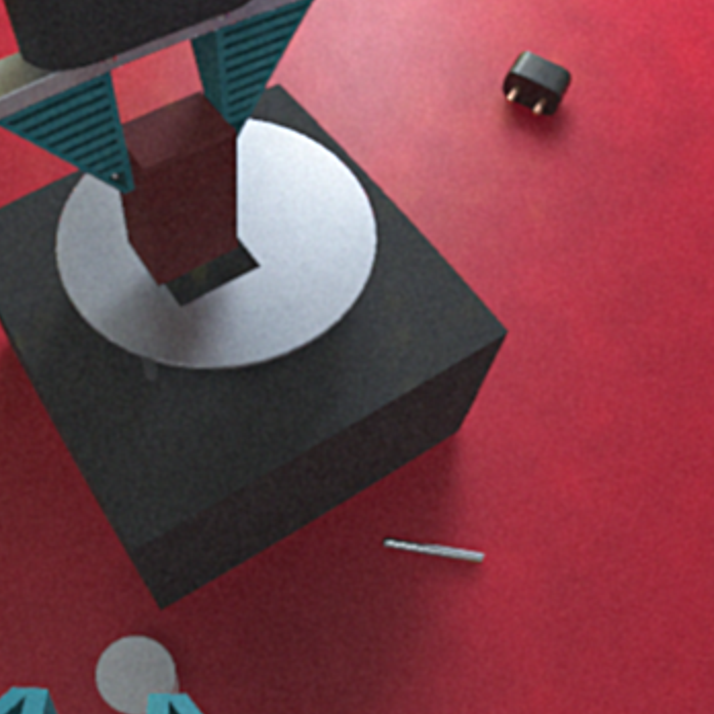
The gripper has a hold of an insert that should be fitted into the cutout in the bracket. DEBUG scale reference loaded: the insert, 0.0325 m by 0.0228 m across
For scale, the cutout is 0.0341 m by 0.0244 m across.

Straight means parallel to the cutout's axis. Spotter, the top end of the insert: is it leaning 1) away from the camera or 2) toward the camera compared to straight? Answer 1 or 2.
2

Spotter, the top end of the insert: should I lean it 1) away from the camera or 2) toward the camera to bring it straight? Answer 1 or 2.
1

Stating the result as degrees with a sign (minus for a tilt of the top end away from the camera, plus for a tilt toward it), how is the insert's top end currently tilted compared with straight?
+2°

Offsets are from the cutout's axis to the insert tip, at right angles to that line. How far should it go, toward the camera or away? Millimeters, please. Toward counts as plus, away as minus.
+2.9 mm

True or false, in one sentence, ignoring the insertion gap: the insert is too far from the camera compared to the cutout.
True, it is too far from the camera.

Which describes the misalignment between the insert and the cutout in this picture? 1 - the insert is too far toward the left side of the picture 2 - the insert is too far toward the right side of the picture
1
